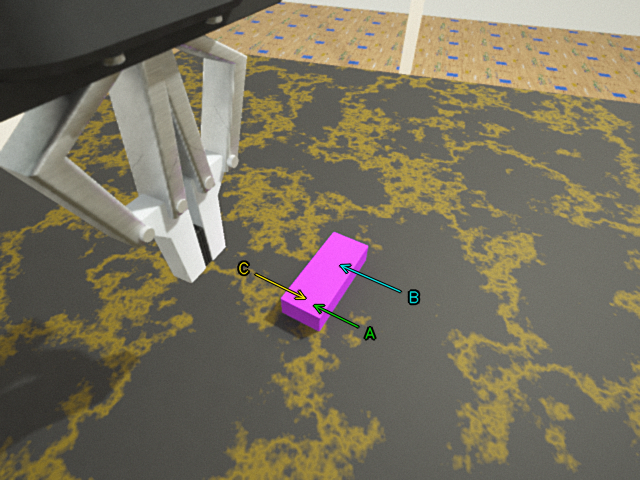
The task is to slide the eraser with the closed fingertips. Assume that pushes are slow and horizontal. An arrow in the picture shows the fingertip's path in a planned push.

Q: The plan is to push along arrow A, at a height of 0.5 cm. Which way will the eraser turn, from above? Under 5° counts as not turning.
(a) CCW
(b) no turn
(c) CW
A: c
